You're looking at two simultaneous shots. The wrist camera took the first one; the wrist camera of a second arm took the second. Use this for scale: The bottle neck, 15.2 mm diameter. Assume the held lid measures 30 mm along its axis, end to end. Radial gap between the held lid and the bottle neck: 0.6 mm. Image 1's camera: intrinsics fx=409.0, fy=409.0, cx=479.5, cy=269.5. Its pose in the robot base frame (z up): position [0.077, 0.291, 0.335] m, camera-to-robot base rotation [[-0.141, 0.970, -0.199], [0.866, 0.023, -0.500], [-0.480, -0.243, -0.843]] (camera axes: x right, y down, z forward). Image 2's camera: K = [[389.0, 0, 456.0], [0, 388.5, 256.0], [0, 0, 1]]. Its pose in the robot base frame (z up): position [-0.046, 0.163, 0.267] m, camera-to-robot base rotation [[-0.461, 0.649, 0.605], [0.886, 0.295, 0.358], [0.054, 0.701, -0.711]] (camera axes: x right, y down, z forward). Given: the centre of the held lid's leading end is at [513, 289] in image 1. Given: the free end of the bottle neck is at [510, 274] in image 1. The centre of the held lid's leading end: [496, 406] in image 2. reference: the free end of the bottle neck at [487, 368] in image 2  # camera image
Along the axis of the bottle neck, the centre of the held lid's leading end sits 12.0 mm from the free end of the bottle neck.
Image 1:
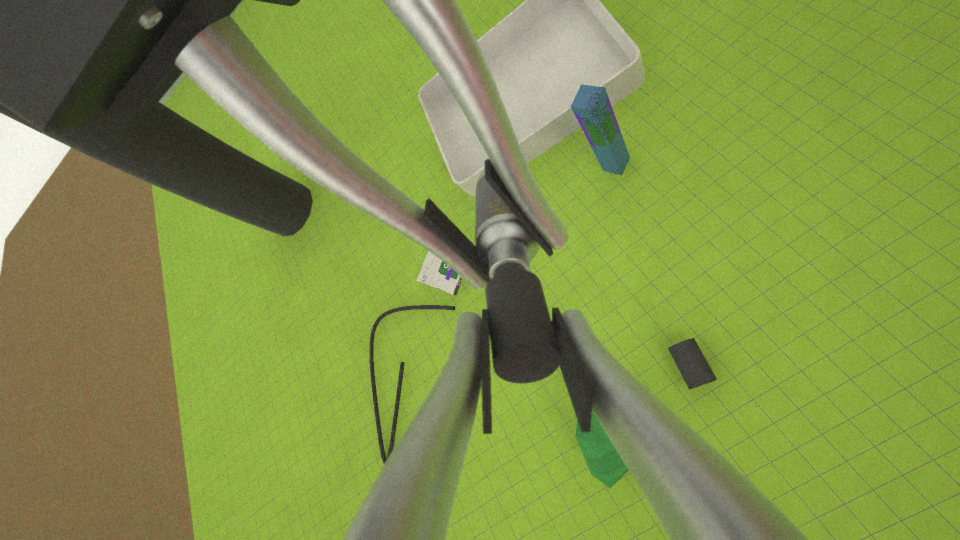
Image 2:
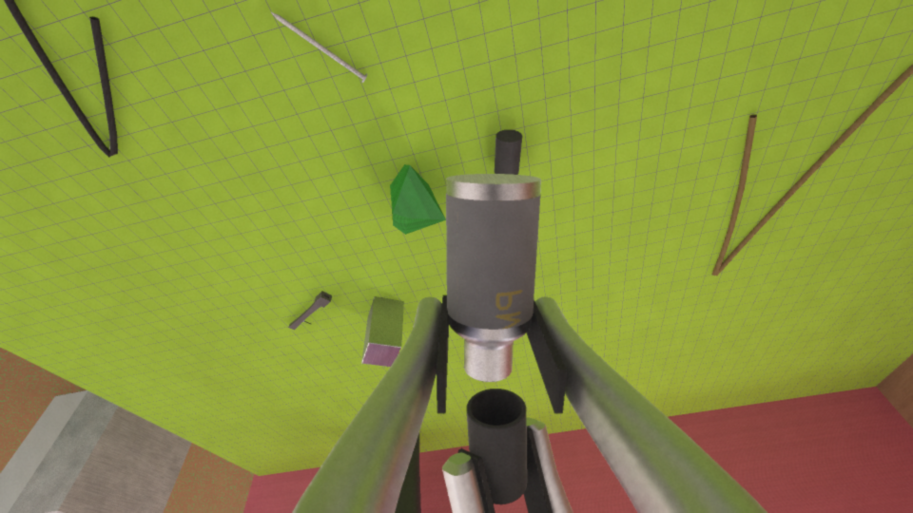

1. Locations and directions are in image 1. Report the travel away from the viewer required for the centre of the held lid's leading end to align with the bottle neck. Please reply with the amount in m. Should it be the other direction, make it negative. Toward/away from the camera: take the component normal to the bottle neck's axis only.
+0.0042
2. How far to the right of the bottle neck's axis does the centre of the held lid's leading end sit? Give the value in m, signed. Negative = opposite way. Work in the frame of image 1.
+0.0006
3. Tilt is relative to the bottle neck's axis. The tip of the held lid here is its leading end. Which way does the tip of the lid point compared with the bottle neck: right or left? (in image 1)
Left
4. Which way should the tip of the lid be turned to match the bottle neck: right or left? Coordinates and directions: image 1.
Right
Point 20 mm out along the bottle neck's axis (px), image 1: [513, 316]
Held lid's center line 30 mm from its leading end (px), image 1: [527, 363]
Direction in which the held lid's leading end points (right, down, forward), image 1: [-0.07, -0.65, 0.75]
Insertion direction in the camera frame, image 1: [0.00, -0.67, 0.74]
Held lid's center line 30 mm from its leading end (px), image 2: [499, 479]
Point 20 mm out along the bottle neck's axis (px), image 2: [486, 420]
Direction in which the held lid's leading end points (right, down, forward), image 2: [-0.07, -0.95, -0.31]
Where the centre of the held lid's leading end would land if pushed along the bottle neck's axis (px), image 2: [497, 374]
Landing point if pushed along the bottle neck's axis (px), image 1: [511, 266]
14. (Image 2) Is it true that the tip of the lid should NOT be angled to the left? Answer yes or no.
yes
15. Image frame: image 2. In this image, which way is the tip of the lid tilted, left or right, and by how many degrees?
Left, 4 degrees
